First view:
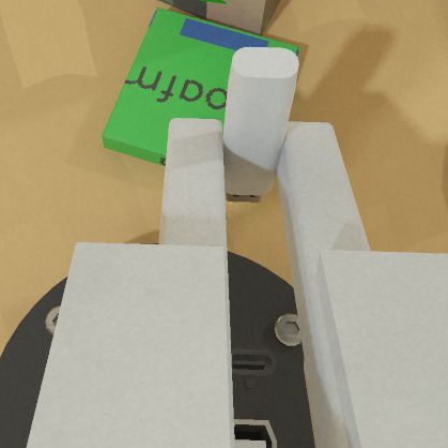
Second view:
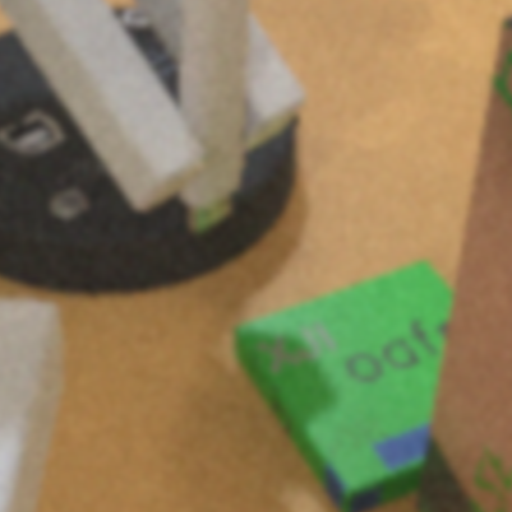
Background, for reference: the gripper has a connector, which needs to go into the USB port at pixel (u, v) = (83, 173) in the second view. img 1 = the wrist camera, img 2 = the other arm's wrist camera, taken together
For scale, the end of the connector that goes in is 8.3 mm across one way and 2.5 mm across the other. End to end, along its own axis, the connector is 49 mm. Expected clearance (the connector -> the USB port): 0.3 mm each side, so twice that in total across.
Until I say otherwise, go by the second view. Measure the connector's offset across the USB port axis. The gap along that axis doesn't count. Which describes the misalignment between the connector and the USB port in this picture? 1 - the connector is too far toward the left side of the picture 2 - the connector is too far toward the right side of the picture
2
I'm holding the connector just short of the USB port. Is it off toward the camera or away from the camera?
It's off toward the camera.
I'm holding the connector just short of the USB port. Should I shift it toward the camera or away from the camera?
I should shift it away from the camera.
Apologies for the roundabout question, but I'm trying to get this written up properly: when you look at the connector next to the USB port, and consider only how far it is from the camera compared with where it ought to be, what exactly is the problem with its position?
It's too close to the camera
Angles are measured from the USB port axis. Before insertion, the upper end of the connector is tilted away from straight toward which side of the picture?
Right
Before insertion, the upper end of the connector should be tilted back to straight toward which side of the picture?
Left
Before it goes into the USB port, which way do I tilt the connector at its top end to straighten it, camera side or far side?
Far side
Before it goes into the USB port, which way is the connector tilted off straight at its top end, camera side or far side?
Camera side
